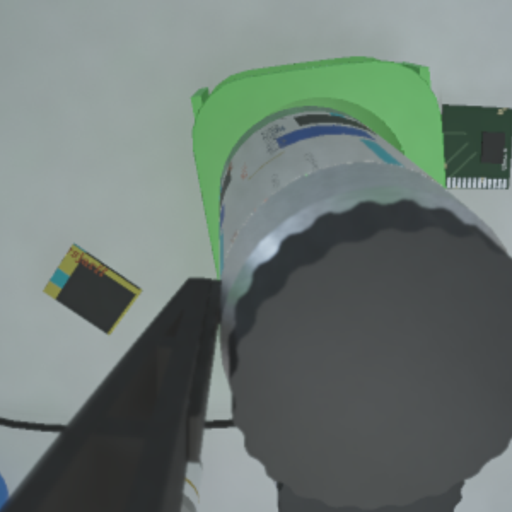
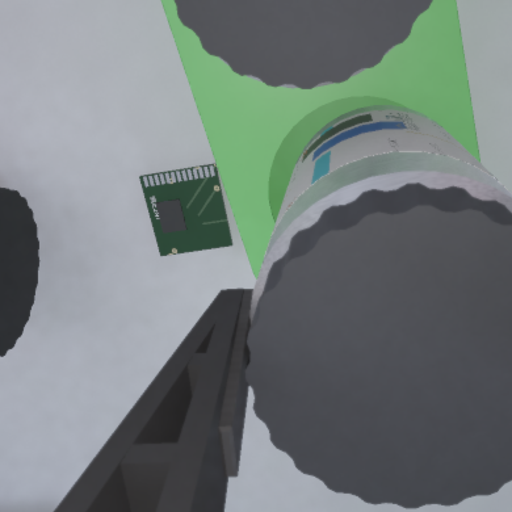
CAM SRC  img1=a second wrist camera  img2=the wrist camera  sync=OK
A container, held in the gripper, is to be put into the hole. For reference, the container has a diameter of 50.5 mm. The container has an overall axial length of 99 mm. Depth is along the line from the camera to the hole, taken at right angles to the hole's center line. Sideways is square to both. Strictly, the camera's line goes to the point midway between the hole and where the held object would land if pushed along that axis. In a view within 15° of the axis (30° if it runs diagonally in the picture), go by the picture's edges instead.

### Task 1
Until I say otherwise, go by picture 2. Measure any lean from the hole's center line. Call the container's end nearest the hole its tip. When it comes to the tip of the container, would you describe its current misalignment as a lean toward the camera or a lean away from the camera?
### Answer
Away

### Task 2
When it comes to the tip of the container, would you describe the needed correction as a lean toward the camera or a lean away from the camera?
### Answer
Toward

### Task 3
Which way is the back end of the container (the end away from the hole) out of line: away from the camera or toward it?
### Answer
Toward it

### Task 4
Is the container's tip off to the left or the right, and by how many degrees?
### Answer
The right, 2.5°

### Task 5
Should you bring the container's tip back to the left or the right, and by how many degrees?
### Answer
The left, 2.5°

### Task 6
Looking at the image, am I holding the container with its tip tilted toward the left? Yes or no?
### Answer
No

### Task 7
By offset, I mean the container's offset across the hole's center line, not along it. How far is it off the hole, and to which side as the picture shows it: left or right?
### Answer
5 mm to the right

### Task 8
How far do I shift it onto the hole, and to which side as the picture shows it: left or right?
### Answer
5 mm to the left
